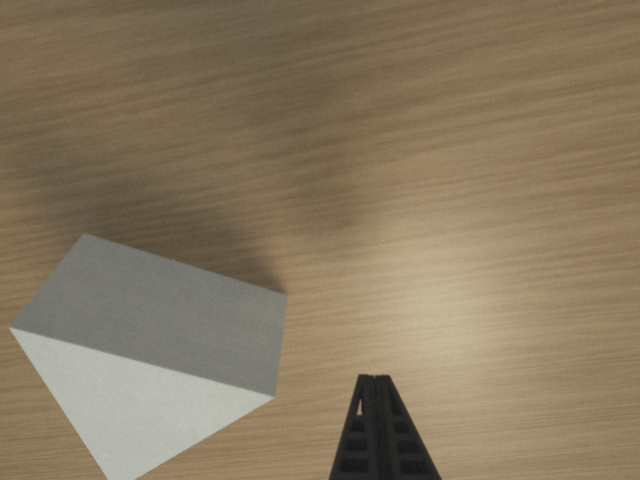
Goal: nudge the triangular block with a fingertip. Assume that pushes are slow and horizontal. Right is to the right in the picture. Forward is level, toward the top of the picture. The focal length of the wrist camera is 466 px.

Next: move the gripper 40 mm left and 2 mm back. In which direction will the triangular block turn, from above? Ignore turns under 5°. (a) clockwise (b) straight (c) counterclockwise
c

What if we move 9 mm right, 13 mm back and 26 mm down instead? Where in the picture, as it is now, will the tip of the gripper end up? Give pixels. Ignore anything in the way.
(392, 342)

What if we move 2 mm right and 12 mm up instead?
(383, 420)

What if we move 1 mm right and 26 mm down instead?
(369, 313)

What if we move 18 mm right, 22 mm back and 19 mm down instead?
(419, 378)

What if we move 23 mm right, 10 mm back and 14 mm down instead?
(443, 366)
